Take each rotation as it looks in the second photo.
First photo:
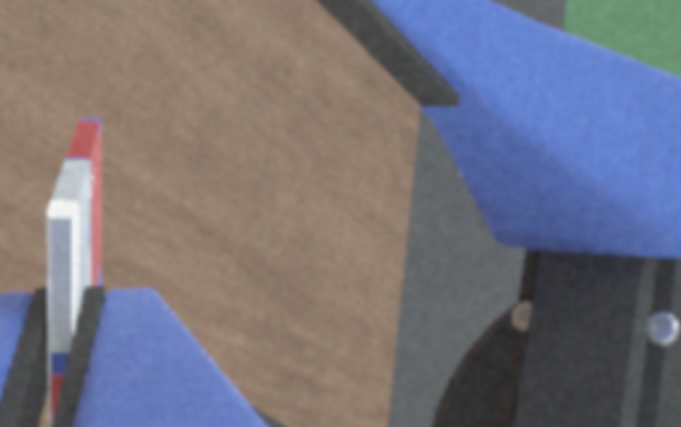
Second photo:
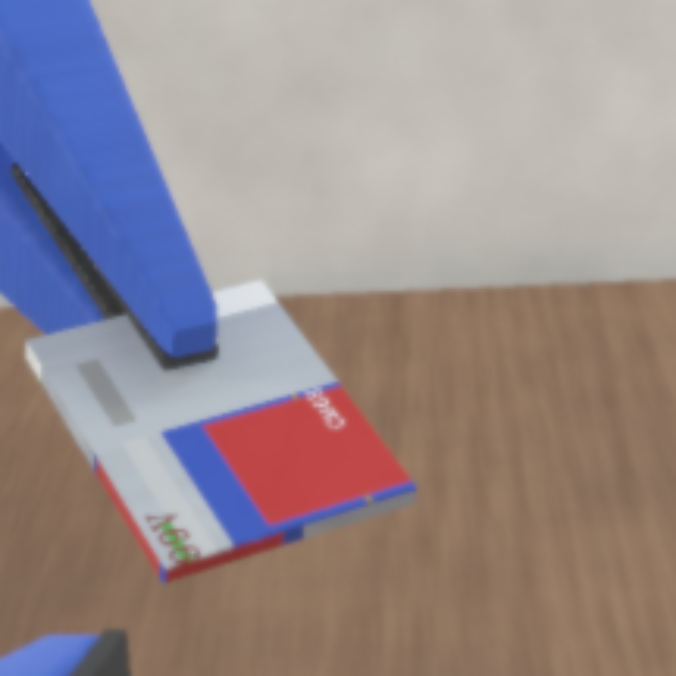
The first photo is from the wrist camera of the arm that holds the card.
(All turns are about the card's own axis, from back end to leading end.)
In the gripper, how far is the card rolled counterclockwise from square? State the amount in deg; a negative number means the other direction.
3
